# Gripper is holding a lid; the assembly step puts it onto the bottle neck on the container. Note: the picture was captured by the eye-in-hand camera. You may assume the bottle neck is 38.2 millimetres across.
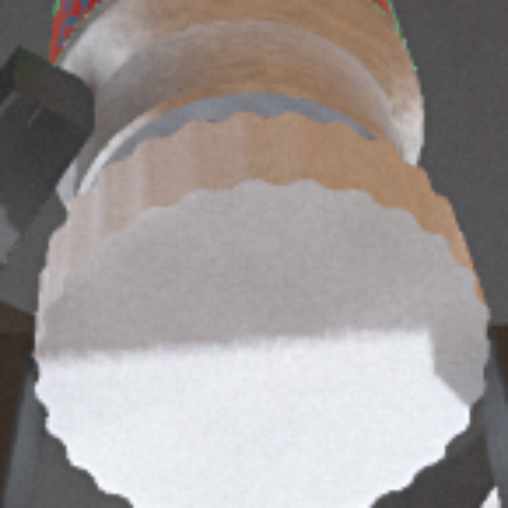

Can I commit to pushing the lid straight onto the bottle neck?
Yes. It's lined up and straight, so guide it straight on.
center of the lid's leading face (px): [255, 296]
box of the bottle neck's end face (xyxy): [80, 93, 414, 367]
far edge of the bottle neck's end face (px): [263, 366]
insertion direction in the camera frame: [-0.06, -0.55, 0.84]
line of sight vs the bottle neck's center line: 35.8°
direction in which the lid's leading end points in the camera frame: [-0.06, -0.55, 0.84]
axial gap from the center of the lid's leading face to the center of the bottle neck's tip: 10.6 mm
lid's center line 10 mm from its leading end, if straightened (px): [263, 360]
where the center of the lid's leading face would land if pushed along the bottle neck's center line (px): [247, 235]
